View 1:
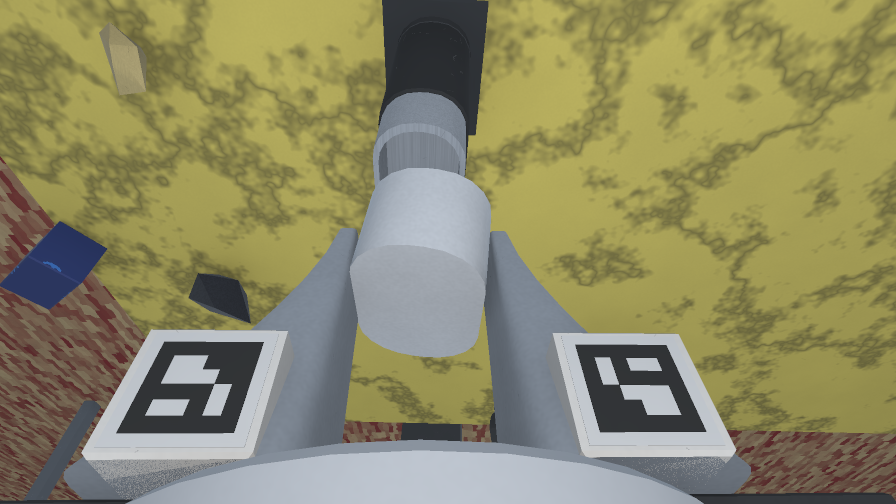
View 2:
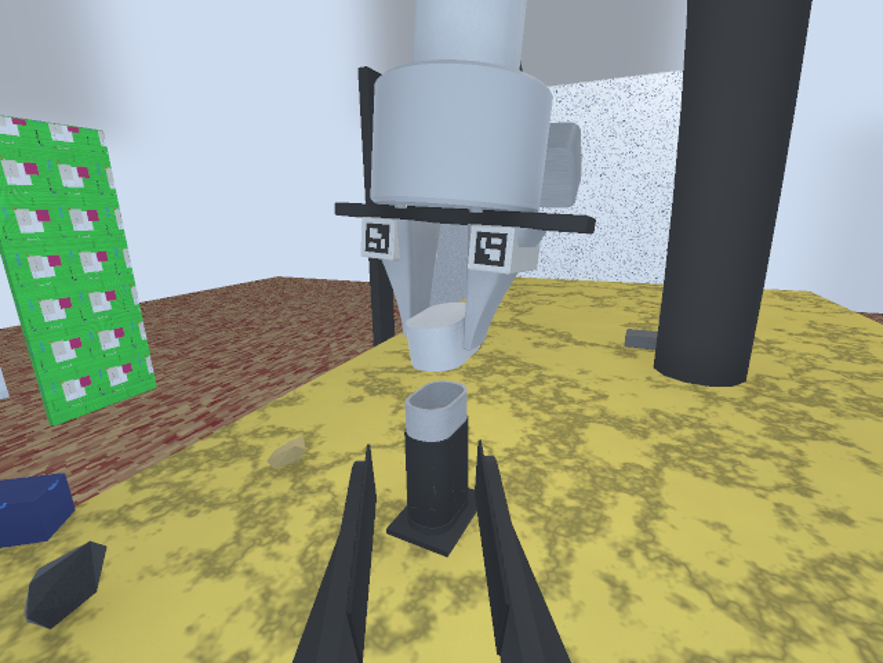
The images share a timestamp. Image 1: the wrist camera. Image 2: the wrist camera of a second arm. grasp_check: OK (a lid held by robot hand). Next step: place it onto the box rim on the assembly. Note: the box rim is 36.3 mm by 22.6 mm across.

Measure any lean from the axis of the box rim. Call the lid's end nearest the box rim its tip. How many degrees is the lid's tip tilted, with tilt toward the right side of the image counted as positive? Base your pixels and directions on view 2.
6°
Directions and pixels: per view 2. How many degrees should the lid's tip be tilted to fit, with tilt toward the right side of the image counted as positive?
-6°
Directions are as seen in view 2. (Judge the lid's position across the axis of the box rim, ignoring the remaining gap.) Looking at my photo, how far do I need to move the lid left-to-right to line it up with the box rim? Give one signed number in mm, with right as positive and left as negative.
-4.8 mm
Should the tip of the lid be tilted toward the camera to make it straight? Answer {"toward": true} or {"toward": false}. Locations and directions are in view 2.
{"toward": true}
